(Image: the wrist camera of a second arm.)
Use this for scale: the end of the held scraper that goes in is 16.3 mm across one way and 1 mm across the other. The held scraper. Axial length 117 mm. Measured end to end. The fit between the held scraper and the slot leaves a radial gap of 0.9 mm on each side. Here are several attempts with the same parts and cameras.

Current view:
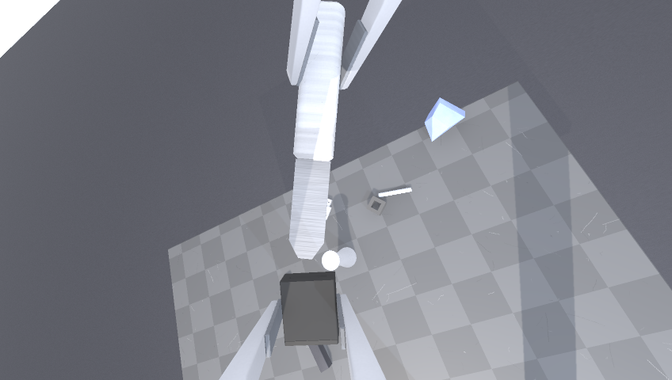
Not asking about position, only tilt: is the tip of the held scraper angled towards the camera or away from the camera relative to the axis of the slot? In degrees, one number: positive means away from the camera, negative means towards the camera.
-2

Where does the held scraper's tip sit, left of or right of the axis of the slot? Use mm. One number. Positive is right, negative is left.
-0.8
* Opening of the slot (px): (308, 276)
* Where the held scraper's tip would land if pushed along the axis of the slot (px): (306, 280)

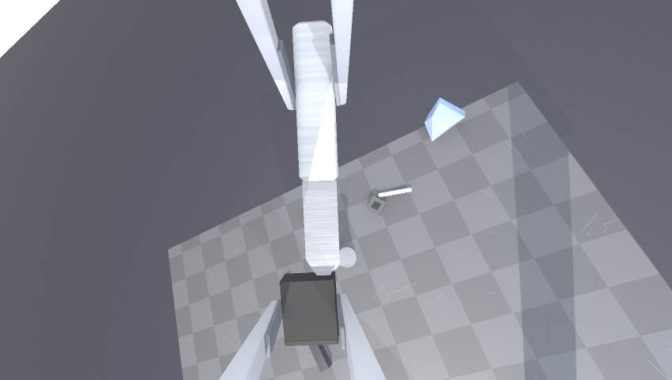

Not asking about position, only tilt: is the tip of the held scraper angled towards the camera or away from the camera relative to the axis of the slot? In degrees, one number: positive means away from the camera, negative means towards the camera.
0

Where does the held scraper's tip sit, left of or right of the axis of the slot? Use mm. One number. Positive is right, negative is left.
7.4
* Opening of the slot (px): (308, 276)
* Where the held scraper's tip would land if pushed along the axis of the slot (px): (323, 275)

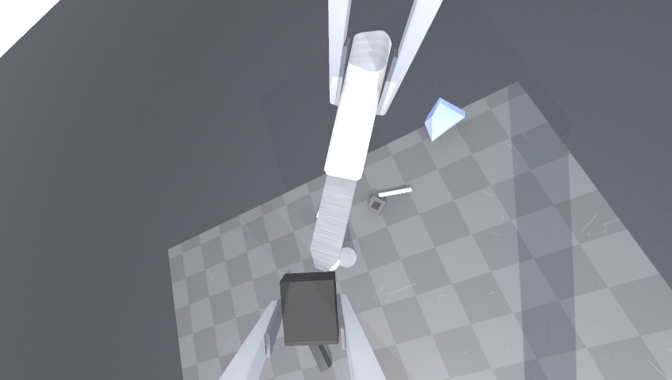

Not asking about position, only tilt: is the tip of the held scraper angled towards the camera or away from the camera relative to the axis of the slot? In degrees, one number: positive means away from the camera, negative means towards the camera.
-1

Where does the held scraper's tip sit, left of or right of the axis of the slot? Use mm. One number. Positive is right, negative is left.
6.3
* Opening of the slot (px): (308, 276)
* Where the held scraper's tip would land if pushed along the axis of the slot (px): (321, 275)

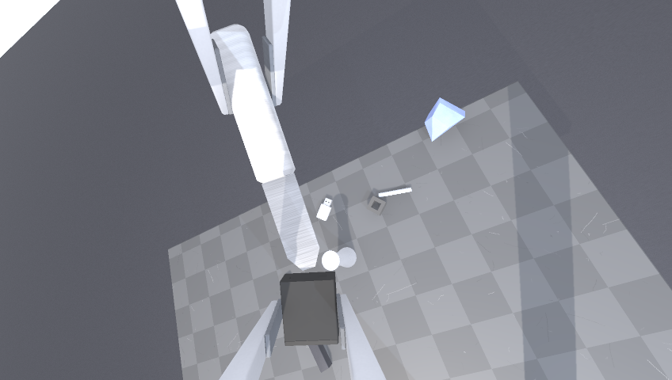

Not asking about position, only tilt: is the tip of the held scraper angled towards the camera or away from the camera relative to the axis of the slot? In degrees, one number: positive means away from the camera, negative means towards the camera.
-3

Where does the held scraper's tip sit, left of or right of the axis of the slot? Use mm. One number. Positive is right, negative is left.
0.7
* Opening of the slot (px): (308, 276)
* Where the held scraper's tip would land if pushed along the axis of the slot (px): (309, 276)

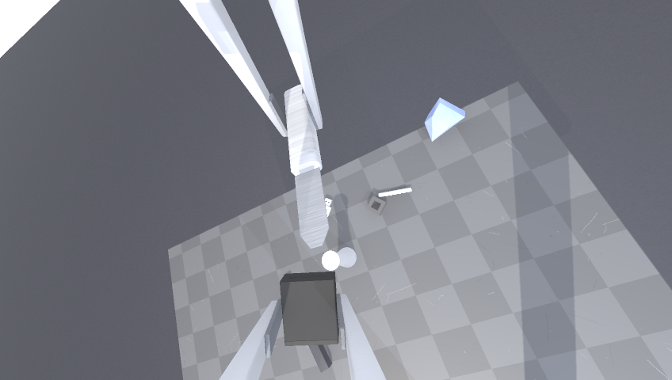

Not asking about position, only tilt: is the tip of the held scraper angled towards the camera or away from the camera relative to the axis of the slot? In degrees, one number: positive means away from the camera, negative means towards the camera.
-32

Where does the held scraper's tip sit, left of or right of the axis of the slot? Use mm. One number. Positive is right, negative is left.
5.1
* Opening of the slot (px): (308, 276)
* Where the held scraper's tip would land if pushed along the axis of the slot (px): (318, 271)

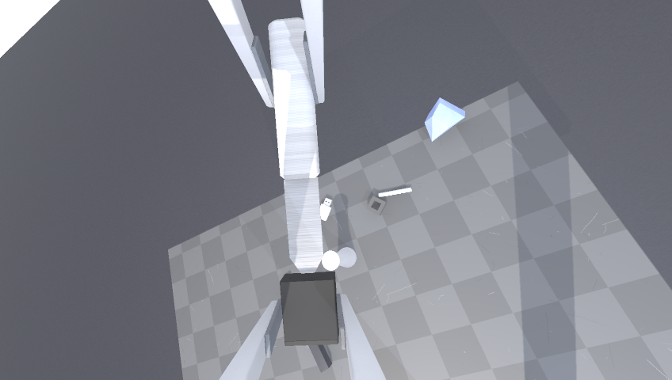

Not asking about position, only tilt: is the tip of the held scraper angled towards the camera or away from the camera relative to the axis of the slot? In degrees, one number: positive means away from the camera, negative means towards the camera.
0

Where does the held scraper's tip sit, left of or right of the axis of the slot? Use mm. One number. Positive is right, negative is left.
0.0
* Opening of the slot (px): (308, 276)
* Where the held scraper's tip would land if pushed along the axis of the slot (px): (308, 276)

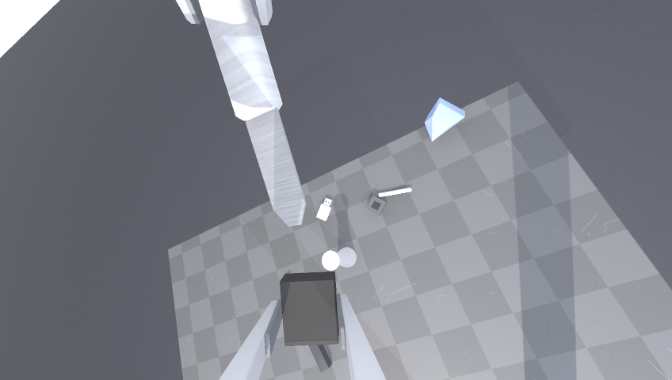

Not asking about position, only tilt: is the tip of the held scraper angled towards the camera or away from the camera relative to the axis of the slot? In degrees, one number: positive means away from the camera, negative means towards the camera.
2

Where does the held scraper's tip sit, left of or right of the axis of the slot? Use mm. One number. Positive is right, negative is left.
-4.0
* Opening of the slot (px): (308, 276)
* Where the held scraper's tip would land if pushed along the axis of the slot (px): (300, 292)

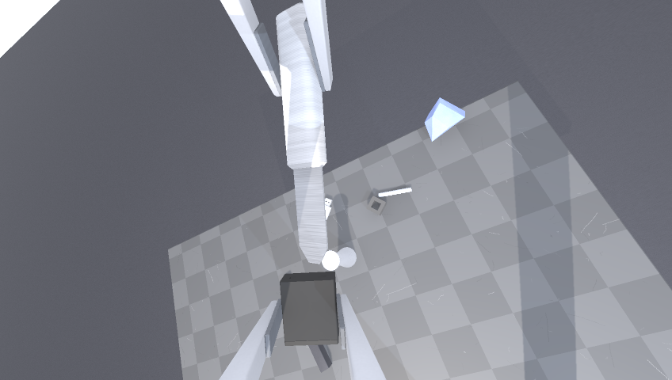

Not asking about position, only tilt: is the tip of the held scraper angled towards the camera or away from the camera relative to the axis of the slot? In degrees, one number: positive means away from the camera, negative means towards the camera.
0

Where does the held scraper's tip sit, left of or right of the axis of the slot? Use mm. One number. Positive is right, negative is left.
3.5
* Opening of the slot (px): (308, 276)
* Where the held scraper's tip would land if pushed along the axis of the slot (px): (315, 276)
